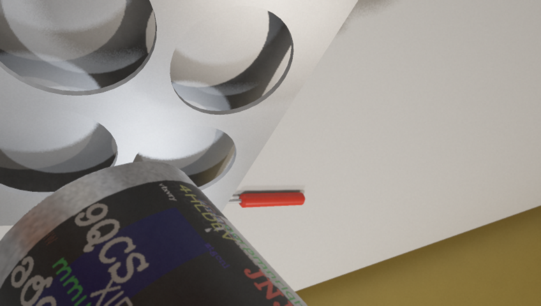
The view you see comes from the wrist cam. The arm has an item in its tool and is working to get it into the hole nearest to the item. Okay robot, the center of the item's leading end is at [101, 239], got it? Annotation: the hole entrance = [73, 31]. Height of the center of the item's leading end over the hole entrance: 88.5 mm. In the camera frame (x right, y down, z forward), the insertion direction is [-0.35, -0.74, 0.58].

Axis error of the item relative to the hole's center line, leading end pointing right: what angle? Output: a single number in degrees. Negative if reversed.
-20
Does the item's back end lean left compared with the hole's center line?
no
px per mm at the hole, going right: 3.0
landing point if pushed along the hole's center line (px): [76, 41]
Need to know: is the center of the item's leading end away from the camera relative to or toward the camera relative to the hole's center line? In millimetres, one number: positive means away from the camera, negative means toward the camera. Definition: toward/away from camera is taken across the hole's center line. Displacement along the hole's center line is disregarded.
4.2
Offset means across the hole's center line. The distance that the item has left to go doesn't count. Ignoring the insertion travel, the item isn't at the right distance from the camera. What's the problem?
It's too far from the camera.
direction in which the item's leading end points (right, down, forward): [-0.66, -0.60, 0.45]
